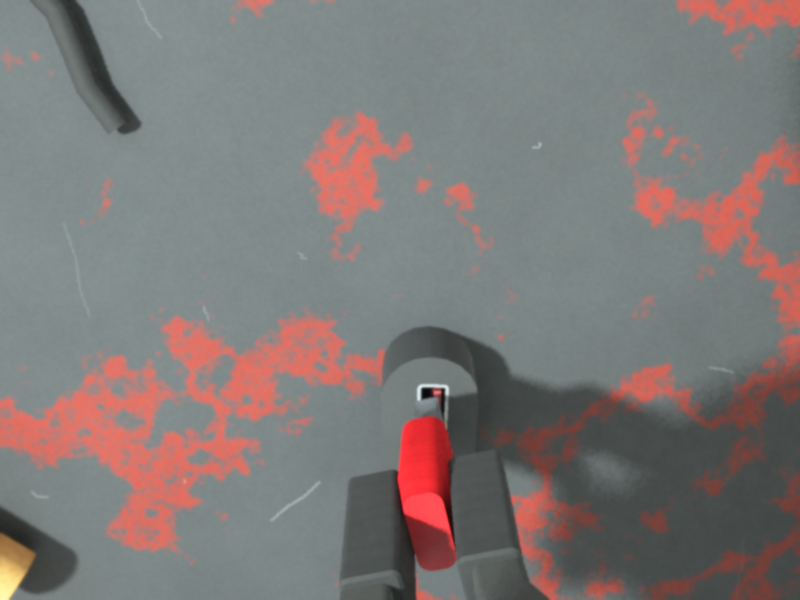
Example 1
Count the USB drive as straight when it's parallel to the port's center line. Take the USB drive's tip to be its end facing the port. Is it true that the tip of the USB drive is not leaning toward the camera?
Yes
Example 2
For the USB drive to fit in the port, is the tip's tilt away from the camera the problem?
Yes
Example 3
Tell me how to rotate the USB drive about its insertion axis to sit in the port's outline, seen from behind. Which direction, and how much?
Clockwise, 14 degrees
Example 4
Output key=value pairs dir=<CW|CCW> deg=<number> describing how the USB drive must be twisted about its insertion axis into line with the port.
dir=CW deg=14
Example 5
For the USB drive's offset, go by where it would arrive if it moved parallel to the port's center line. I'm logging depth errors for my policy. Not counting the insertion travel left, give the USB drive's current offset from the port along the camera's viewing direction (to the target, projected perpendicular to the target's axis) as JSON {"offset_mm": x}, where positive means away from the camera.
{"offset_mm": 1.0}
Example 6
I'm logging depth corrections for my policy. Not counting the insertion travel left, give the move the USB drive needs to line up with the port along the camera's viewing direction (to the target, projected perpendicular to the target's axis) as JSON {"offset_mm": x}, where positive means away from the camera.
{"offset_mm": -1.0}
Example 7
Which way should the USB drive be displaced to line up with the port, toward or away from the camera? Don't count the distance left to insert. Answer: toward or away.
toward
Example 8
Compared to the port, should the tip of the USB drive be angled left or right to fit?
Left.
